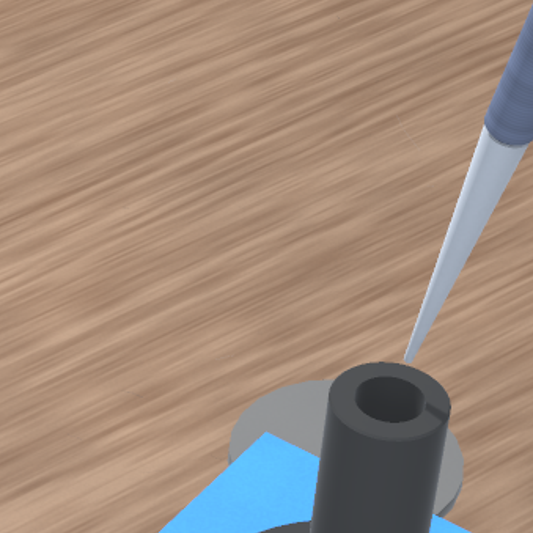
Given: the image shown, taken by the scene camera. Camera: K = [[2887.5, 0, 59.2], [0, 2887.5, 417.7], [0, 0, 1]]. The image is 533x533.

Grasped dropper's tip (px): (407, 359)
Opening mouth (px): (390, 399)
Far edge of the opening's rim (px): (393, 377)
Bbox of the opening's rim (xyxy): [354, 376, 425, 422]
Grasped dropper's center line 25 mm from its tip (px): (452, 257)
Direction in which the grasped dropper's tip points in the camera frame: [-0.20, 0.64, 0.74]
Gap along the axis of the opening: 6.7 mm
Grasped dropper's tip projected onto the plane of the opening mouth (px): (403, 390)
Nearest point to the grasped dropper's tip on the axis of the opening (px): (394, 368)

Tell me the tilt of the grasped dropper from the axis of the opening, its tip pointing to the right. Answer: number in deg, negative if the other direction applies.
-10

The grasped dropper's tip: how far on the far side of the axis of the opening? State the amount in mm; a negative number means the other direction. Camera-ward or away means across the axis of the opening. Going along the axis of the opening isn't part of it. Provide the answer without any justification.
2.9

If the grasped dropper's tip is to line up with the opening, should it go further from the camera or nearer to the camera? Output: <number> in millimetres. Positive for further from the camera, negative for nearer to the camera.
-2.9

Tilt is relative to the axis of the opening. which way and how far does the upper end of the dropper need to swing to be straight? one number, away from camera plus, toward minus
+7°

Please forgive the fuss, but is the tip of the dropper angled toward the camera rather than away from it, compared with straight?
No
